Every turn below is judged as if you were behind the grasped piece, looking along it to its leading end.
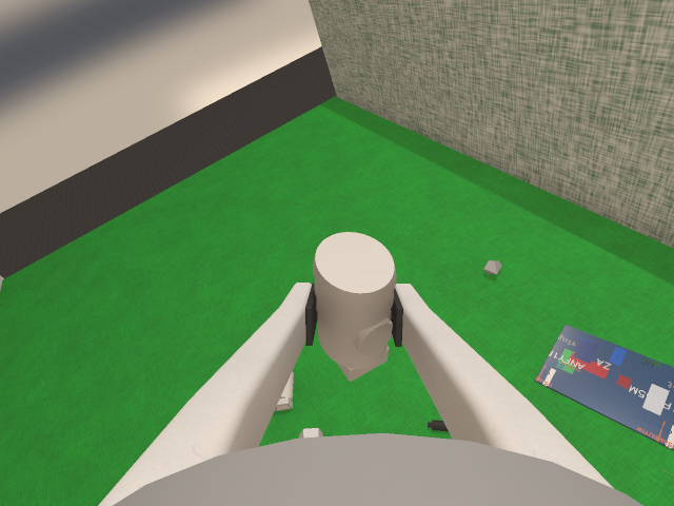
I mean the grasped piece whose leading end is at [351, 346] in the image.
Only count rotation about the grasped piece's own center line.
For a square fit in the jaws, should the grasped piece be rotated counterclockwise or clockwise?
Clockwise
